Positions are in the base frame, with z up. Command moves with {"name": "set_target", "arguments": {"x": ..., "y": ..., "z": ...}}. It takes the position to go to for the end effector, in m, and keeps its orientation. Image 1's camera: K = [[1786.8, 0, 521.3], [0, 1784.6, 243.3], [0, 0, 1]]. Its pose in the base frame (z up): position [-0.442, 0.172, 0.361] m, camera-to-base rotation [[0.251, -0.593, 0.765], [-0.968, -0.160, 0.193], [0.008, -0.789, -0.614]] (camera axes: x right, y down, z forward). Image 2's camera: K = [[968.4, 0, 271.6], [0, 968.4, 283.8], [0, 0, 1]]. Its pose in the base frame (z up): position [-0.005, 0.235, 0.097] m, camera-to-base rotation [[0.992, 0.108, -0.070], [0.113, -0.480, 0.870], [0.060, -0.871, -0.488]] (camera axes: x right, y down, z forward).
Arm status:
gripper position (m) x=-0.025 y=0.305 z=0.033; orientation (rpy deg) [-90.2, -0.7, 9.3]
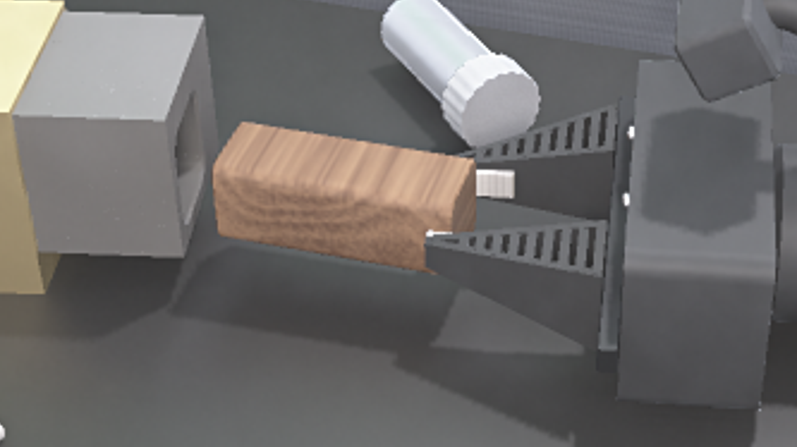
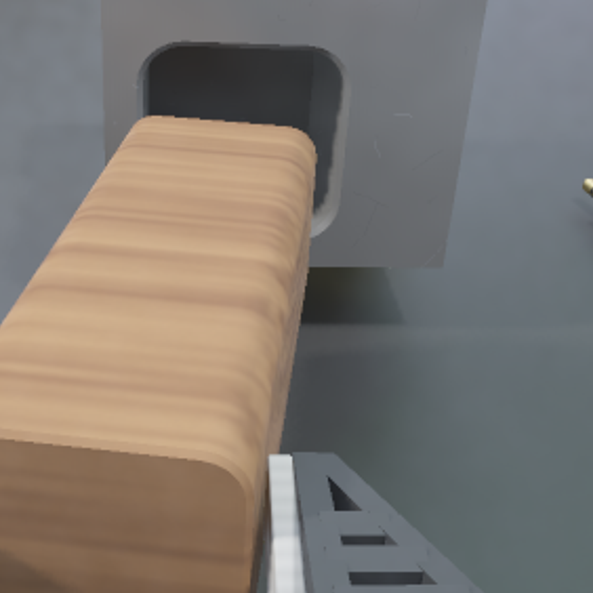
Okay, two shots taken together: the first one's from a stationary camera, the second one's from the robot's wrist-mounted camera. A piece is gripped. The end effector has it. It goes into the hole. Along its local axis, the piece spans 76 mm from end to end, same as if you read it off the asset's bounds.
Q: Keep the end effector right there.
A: {"name": "set_target", "arguments": {"x": -0.025, "y": 0.305, "z": 0.033}}
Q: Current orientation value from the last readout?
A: [-90.2, -0.7, 9.3]
